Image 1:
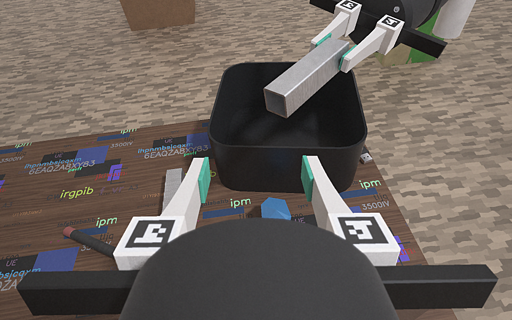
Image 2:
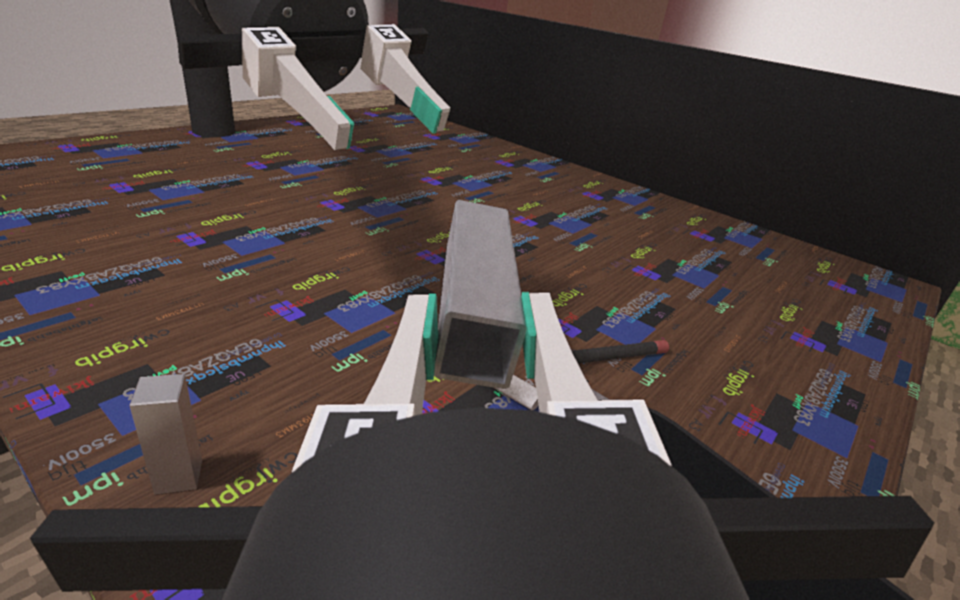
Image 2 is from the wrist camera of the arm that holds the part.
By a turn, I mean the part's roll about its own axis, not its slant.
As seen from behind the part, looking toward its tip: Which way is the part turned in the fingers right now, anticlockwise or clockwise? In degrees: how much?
Clockwise, 13°
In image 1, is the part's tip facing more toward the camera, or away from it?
Toward
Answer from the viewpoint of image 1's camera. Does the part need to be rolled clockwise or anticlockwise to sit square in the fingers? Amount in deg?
Clockwise, 13°
